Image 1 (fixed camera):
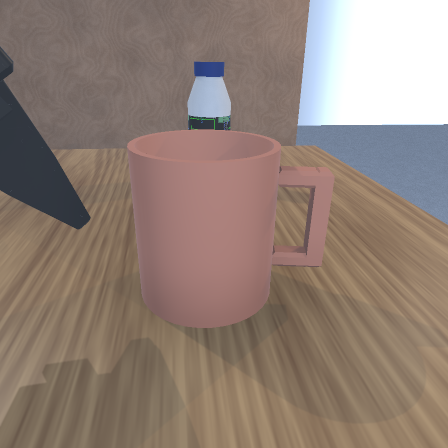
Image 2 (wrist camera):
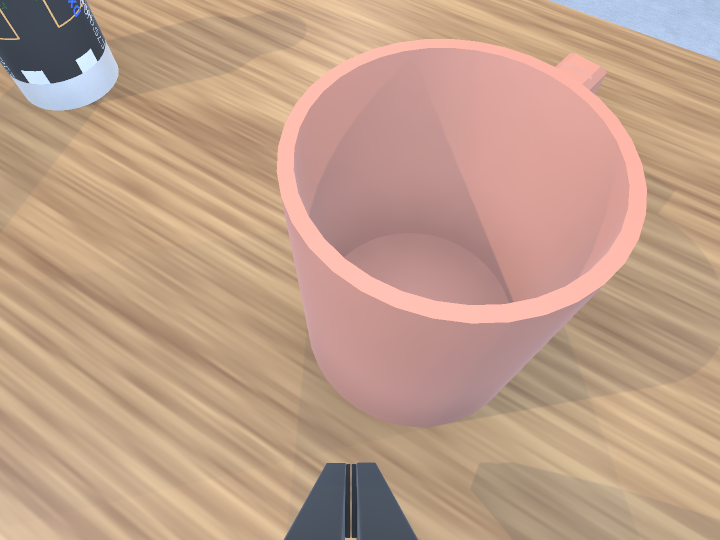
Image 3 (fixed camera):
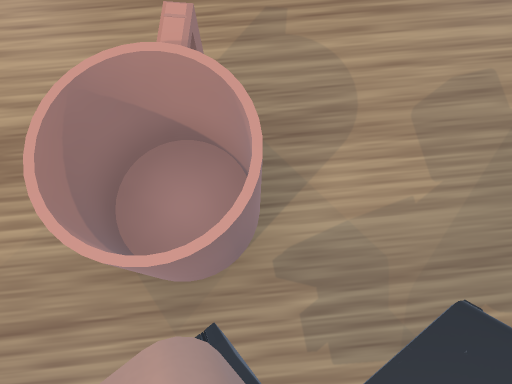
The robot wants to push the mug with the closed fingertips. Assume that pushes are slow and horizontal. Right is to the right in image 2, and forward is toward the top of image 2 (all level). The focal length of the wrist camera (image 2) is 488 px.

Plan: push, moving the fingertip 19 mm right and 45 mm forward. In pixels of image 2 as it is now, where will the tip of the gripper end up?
(424, 293)

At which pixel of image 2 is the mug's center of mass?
(439, 256)

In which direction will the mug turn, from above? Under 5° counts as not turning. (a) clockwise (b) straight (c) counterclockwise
b

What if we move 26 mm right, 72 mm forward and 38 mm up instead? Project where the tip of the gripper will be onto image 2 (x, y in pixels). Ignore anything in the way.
(471, 105)

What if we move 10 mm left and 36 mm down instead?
(315, 493)

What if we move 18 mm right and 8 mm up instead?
(442, 474)

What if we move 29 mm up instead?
(351, 459)

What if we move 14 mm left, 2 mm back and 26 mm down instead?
(298, 497)

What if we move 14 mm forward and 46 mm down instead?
(351, 446)

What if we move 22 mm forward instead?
(351, 377)
